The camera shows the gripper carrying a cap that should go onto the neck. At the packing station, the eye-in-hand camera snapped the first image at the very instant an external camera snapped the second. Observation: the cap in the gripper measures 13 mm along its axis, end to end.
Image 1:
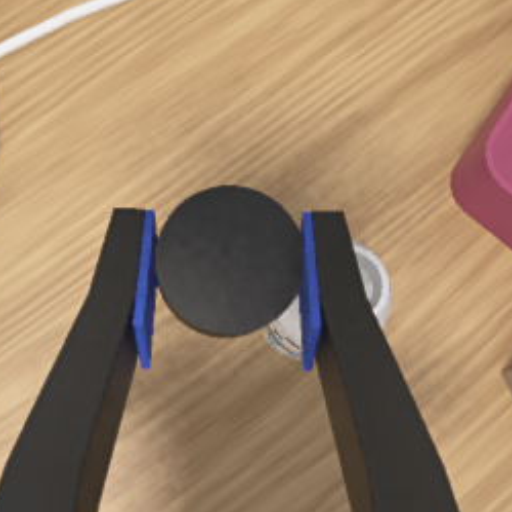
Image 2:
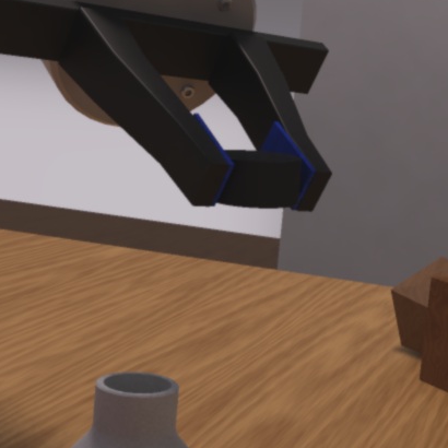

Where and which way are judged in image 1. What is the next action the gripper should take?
Swing the cap's tail end 2 deg to the left, pivoting on its leading end. Move the cap 0.0335 m to the right and 0.0028 m toward the top of the picture. Then push it straight on.
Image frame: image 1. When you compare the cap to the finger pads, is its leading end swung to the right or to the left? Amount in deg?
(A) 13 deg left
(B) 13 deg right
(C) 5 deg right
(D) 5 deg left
D
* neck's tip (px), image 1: (348,285)
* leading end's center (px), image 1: (225,269)
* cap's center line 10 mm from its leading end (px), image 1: (229,260)
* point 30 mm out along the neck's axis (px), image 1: (377,268)
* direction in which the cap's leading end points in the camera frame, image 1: [-0.09, 0.33, 0.94]
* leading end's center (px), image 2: (252,200)
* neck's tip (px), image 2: (137,383)
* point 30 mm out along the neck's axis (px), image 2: (146,272)
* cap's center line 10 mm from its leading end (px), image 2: (254,165)
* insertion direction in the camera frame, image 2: [-0.10, 0.98, 0.14]
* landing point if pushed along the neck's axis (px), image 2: (237,368)
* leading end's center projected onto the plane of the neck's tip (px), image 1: (217,297)
